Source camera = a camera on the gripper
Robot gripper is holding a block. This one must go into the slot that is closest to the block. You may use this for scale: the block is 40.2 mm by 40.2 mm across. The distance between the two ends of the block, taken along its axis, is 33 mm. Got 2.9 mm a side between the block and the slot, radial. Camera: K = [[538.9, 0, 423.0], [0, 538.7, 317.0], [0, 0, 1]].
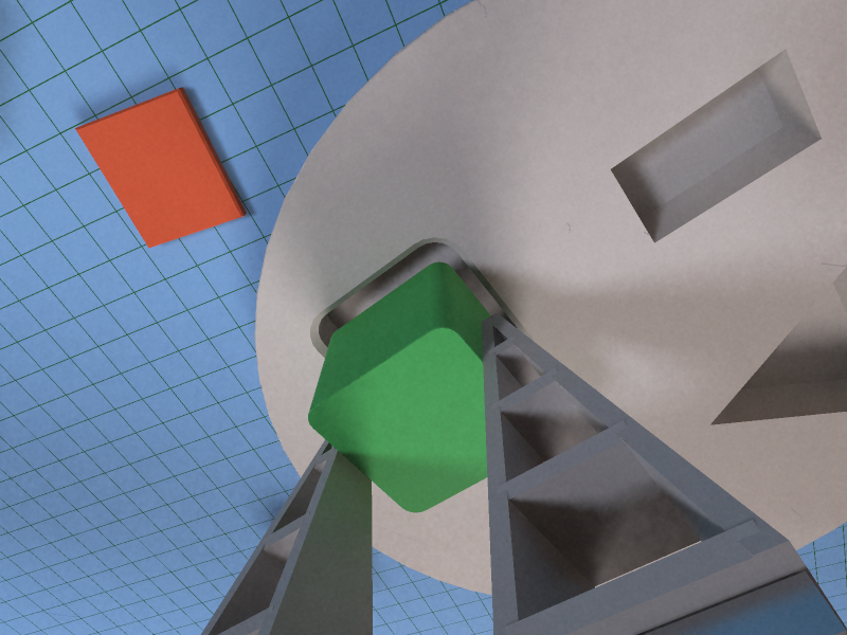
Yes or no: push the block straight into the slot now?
Yes. It's lined up and straight, so push it straight in.
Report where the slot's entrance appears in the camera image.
(423, 344)
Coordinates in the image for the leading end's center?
(427, 350)
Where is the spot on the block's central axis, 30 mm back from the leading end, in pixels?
(427, 420)
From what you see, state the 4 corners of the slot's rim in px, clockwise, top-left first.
(306, 331), (440, 234), (538, 357), (410, 433)
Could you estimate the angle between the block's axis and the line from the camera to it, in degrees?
32°
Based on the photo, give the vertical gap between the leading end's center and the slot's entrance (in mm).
1.2 mm
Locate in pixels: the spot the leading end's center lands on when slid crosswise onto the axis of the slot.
(423, 346)
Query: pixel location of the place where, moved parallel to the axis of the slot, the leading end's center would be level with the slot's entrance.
(427, 347)
